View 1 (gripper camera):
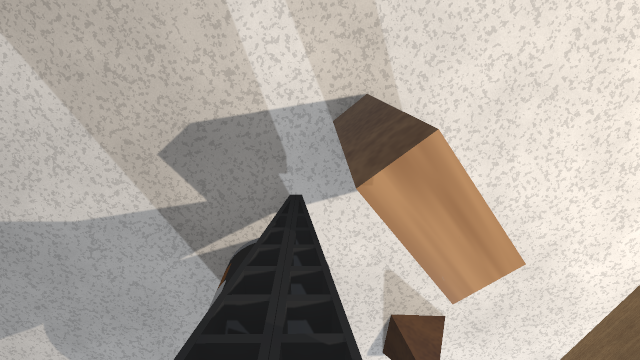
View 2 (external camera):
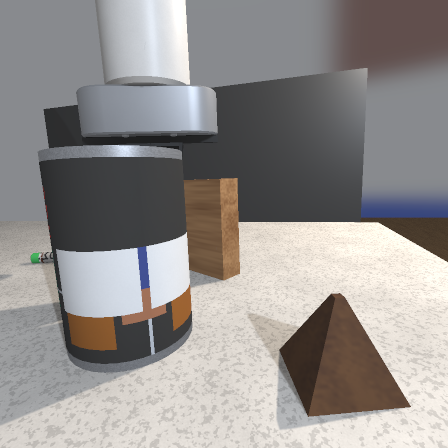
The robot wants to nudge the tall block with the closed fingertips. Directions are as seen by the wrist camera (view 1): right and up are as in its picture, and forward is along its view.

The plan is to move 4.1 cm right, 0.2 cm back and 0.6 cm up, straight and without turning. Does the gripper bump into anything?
Yes

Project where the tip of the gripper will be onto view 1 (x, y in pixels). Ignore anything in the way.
[366, 192]

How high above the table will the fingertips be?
1.2 cm
